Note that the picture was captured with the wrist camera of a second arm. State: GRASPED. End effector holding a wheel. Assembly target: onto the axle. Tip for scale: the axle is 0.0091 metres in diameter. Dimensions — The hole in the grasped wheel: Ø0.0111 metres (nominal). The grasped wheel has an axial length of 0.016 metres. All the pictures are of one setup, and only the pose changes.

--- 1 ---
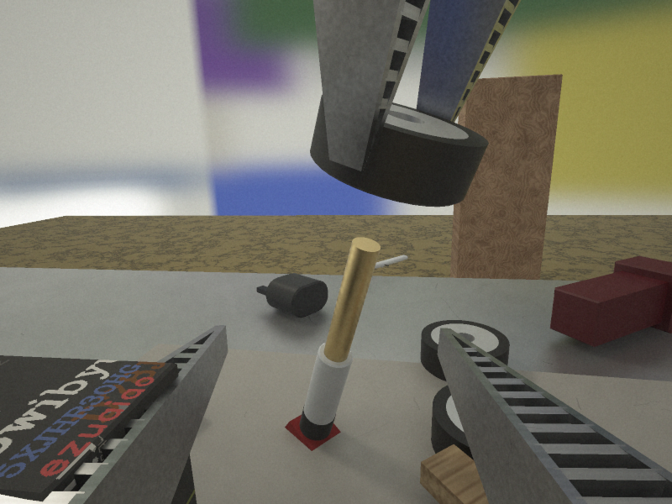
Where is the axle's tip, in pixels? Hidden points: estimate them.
[366, 244]
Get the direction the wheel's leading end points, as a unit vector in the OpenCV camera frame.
[-0.24, 0.84, 0.49]
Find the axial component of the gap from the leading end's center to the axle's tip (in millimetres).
22.8 mm

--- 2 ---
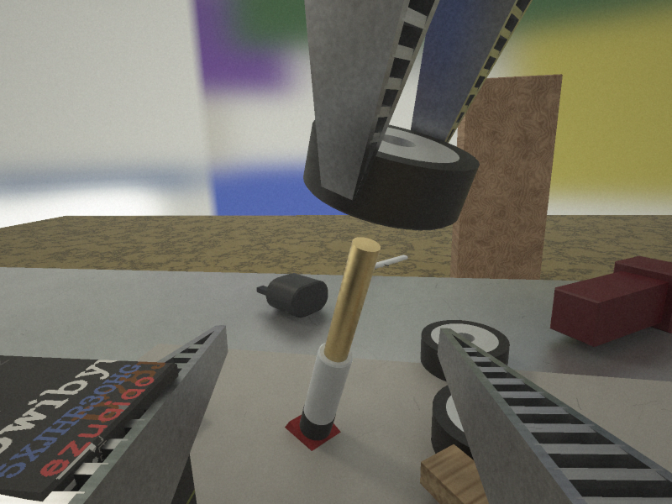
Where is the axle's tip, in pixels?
[366, 244]
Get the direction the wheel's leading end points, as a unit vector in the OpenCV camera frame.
[-0.20, 0.85, 0.48]
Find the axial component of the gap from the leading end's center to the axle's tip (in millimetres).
16.7 mm
